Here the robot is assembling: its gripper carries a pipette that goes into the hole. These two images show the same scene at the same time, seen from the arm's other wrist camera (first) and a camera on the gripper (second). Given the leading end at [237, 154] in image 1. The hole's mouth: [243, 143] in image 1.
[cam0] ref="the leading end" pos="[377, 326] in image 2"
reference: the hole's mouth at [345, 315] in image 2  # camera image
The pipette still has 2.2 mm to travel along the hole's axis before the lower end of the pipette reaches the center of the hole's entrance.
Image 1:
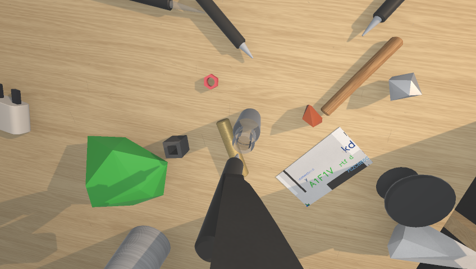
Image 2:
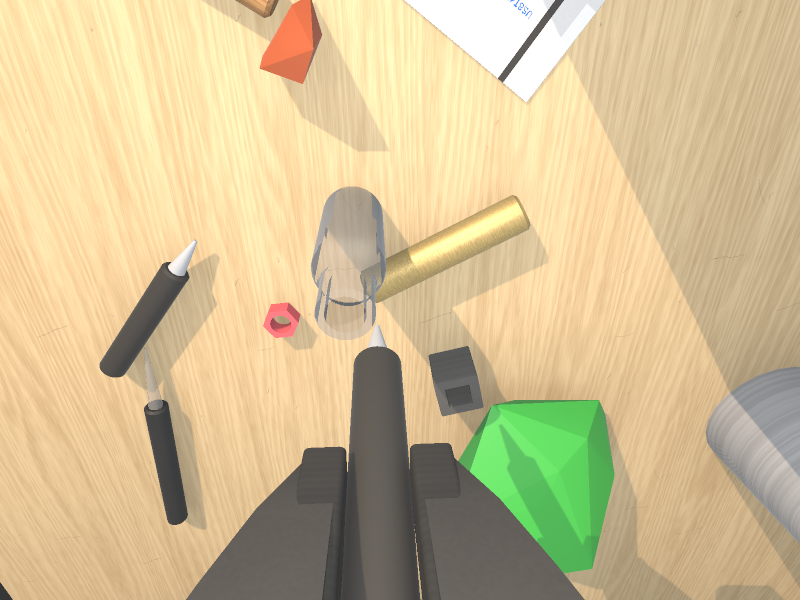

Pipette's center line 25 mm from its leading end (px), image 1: [232, 172]
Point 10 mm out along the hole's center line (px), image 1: [241, 148]
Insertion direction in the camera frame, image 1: [0.12, -0.31, 0.94]
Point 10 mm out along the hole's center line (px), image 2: [343, 337]
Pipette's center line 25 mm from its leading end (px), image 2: [377, 390]
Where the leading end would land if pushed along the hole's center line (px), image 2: [376, 322]
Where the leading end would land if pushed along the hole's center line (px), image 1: [238, 153]
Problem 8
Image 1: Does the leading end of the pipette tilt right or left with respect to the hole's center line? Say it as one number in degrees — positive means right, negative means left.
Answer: -1
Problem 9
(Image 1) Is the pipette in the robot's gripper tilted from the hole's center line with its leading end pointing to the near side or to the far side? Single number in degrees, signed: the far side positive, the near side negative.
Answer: 0
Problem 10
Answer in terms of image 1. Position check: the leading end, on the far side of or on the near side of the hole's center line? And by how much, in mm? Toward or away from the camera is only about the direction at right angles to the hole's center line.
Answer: 8.3 mm to the far side
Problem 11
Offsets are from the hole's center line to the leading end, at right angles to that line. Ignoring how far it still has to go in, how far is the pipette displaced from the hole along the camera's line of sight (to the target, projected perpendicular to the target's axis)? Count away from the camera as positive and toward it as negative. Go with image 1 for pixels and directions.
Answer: +8.3 mm
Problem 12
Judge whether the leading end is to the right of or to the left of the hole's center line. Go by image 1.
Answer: Left
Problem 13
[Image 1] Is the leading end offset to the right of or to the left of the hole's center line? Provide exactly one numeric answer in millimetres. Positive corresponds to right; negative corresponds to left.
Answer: -1.6
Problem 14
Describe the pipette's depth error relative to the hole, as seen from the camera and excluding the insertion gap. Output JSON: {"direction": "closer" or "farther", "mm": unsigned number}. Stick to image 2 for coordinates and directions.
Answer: {"direction": "farther", "mm": 2.0}
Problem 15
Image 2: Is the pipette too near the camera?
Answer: No
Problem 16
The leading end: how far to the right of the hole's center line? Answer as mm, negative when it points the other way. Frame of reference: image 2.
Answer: 8.2
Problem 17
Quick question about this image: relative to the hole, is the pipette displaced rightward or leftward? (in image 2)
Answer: It's displaced rightward.
